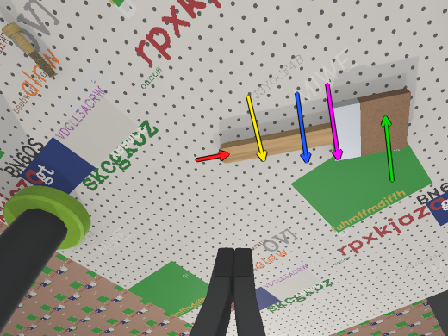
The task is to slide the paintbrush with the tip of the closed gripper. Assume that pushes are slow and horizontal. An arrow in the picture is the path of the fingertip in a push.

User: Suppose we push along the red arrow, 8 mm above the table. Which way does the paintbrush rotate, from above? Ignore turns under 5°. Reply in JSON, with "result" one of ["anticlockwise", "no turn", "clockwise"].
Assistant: {"result": "no turn"}

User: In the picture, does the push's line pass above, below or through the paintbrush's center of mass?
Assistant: Through it

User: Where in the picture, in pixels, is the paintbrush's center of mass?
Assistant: (333, 132)

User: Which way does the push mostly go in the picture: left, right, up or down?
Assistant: right

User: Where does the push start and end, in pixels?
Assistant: From (197, 160) to (227, 154)
